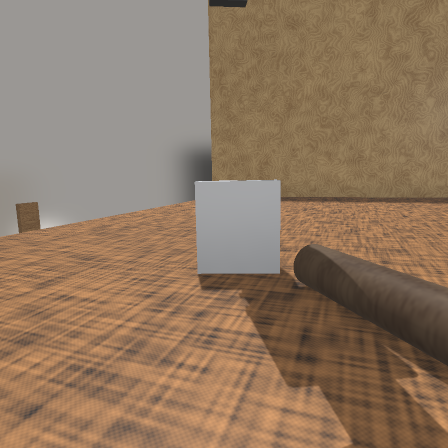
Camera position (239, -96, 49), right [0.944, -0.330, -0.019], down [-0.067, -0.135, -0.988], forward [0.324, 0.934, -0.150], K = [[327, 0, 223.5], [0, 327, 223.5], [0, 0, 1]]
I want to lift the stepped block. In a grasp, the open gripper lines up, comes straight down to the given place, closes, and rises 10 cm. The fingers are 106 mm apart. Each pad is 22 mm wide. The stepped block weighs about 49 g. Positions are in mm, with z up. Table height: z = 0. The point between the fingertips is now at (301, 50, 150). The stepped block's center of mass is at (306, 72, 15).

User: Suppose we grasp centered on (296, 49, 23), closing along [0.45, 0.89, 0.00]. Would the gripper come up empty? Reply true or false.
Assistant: false
